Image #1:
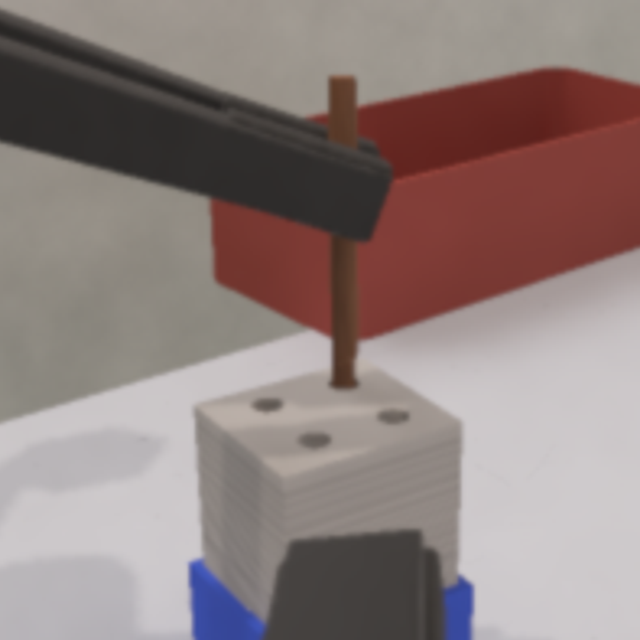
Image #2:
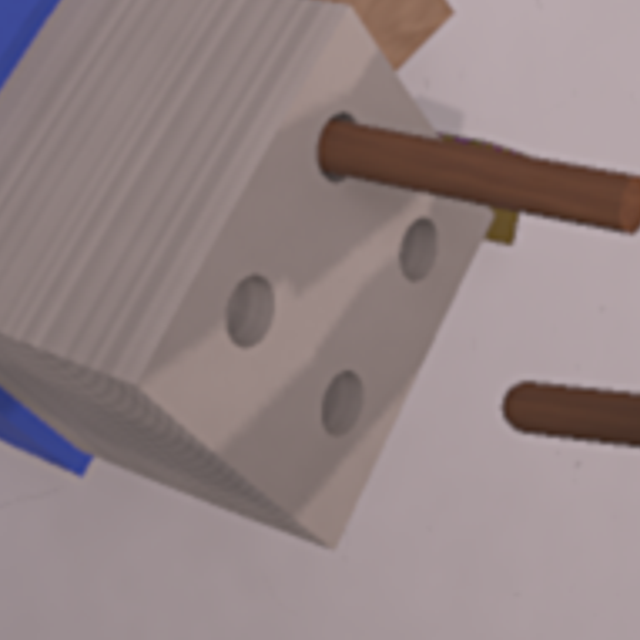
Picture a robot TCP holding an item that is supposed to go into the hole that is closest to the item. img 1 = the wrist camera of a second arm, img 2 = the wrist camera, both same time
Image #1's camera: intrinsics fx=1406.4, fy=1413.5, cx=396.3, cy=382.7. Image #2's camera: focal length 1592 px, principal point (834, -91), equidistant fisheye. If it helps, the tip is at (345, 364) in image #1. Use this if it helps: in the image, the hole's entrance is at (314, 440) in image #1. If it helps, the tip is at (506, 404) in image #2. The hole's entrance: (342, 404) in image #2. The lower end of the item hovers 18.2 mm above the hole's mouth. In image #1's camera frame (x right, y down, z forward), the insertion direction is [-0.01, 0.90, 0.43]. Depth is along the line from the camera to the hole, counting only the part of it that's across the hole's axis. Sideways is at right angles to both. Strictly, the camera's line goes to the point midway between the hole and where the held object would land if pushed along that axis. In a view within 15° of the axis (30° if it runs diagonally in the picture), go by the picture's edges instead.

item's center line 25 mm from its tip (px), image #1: (343, 251)
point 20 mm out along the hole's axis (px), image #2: (487, 447)
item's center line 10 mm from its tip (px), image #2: (581, 413)
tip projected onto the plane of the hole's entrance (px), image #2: (377, 369)
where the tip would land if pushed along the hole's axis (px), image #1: (345, 438)
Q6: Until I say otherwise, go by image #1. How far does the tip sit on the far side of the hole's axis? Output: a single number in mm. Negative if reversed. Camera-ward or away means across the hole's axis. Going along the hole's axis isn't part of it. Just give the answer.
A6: +0.7
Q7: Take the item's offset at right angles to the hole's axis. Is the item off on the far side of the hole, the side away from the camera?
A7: Yes
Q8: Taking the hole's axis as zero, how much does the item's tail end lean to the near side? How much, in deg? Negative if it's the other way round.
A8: -8
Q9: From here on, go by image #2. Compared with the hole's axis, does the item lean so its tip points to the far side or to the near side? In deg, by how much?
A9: 5° to the far side
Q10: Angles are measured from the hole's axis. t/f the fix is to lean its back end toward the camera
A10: false
